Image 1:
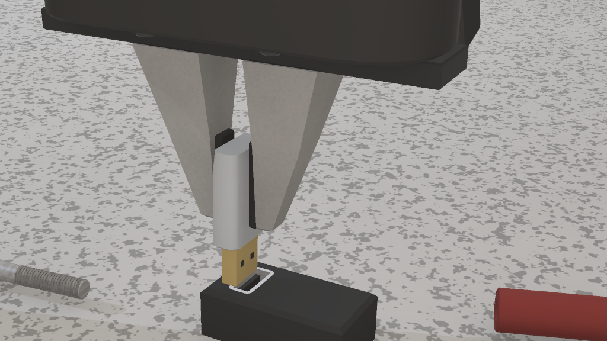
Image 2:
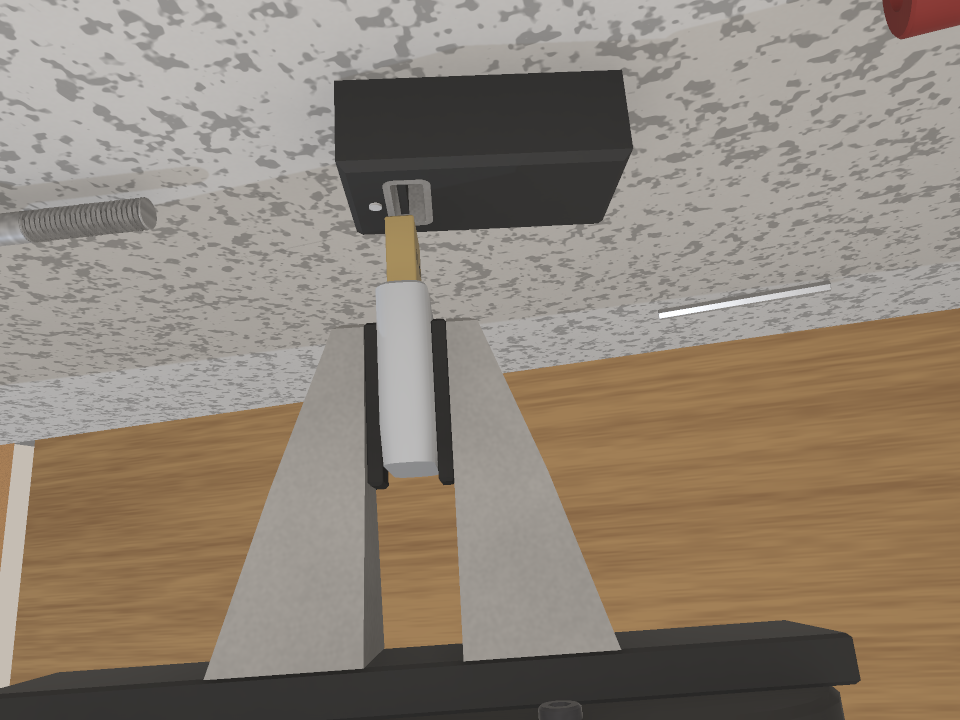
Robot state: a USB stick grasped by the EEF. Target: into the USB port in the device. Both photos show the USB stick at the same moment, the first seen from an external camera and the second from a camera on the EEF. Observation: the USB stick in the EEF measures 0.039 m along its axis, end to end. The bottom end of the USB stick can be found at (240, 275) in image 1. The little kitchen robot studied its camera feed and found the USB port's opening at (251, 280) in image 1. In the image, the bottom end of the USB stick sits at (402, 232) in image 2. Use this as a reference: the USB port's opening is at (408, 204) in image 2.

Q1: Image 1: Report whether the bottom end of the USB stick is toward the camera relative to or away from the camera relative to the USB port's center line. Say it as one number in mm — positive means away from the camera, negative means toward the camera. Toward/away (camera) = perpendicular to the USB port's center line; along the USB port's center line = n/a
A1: -2.8

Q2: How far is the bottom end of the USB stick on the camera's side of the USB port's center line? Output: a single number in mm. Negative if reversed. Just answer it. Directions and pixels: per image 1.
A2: 2.8

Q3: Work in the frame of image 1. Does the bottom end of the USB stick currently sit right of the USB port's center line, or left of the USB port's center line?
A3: left

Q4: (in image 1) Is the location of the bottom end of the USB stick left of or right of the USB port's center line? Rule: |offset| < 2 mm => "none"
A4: left

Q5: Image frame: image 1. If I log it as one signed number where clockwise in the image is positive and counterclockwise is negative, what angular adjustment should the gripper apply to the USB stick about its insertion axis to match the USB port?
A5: 2°

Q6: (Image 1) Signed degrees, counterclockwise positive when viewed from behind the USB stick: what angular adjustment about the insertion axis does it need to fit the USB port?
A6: -2

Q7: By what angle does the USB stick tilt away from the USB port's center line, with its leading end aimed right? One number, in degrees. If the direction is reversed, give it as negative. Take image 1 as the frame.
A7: 0
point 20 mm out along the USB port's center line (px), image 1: (251, 215)
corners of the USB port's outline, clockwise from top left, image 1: (232, 287), (255, 268), (270, 272), (247, 292)
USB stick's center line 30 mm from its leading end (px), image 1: (240, 175)
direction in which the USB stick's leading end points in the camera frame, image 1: [-0.03, 0.93, 0.37]
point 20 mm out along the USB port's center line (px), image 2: (414, 323)
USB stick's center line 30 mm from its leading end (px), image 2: (410, 412)
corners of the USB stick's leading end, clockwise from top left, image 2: (384, 215), (413, 213), (419, 247), (393, 249)
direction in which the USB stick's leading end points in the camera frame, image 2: [-0.07, -0.96, 0.28]
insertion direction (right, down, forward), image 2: [-0.07, -0.96, 0.27]
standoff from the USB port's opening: 2.8 mm
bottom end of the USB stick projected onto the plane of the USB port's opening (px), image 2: (402, 216)
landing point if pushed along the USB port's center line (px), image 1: (240, 285)

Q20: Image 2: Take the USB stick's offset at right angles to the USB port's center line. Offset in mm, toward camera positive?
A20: -4.1 mm
